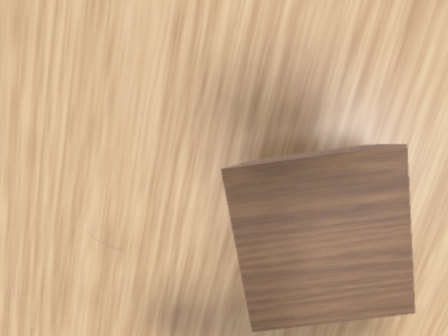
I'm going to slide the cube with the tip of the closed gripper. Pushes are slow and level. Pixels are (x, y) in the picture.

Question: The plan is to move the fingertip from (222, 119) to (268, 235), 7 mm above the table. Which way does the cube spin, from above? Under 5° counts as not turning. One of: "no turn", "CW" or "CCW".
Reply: CCW
